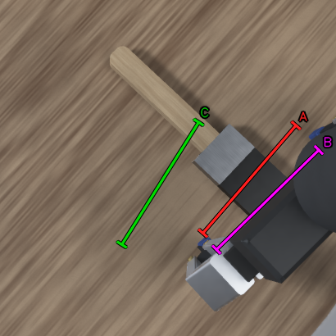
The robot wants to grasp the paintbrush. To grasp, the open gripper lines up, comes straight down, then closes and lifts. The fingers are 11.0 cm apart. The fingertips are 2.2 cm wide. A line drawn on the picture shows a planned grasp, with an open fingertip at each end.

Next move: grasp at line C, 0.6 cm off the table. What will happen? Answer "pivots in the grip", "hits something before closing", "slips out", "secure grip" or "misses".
hits something before closing
